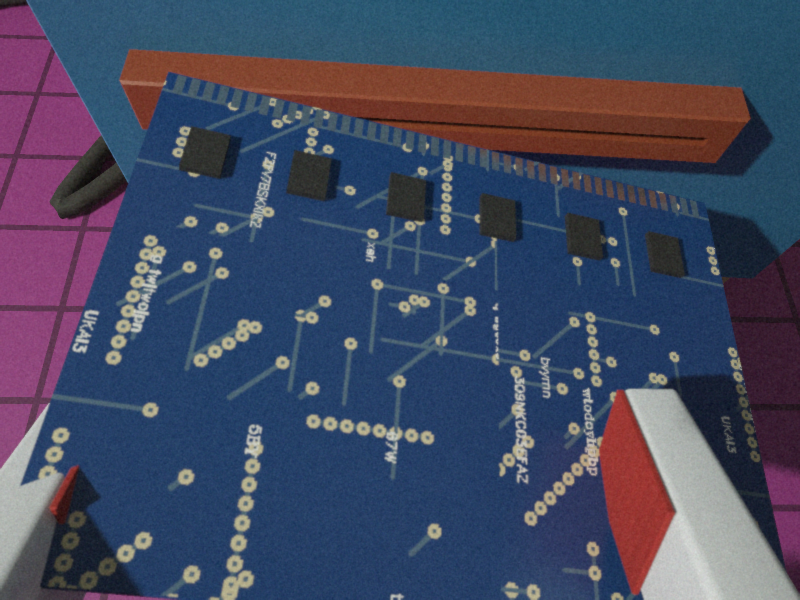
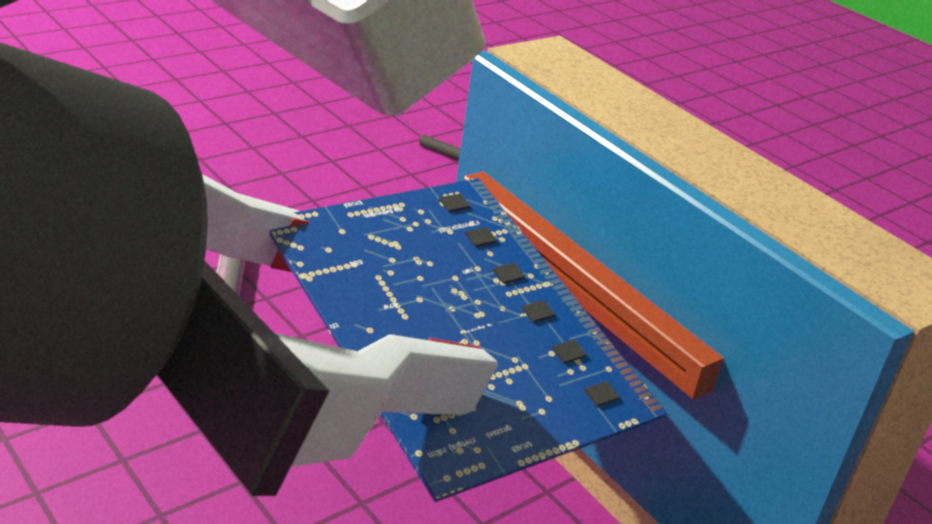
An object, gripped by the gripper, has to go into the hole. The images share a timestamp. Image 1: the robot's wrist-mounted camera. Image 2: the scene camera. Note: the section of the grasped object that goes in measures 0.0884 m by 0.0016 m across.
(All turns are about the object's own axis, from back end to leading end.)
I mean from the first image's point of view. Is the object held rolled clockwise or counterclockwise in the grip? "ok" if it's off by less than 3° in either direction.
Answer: clockwise
